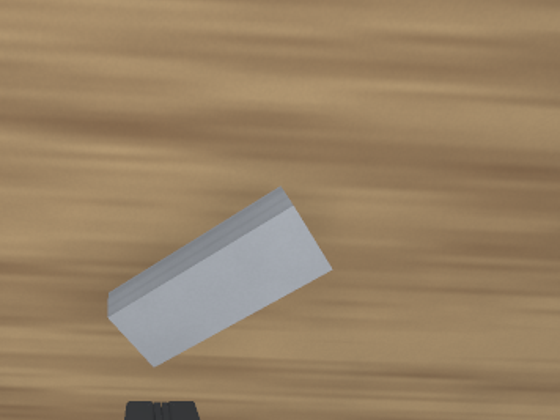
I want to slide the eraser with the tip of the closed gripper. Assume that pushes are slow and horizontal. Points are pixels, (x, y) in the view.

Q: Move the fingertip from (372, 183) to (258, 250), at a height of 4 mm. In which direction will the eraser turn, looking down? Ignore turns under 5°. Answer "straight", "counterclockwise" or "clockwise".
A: straight
